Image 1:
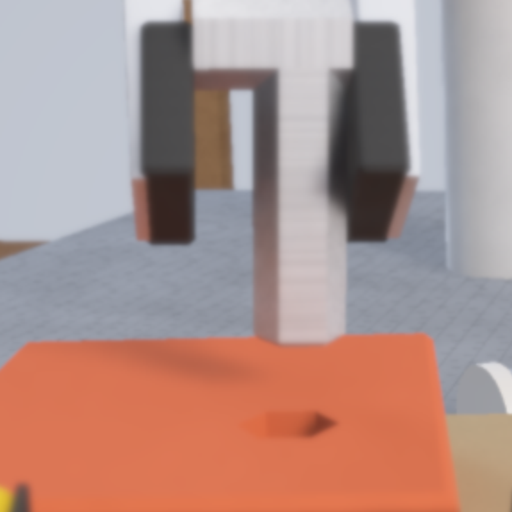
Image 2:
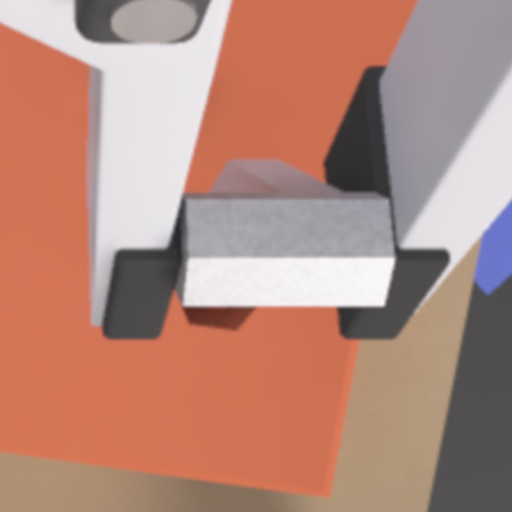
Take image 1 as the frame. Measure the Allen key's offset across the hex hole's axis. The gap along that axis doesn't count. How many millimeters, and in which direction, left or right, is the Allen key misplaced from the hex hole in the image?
1.5 mm, right

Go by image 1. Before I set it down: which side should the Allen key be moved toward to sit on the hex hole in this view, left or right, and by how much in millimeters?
Left, 1.5 millimeters

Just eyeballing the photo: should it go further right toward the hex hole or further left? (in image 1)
It should go further left.

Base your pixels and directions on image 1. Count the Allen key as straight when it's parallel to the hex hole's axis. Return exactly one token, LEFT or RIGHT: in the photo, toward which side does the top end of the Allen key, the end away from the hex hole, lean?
RIGHT

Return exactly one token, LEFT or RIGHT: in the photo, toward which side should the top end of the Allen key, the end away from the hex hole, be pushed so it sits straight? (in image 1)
LEFT

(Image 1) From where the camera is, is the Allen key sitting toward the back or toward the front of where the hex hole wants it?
back

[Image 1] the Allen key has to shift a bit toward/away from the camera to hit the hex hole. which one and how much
toward, 9.9 mm

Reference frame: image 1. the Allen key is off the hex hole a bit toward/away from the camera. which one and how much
away, 9.9 mm
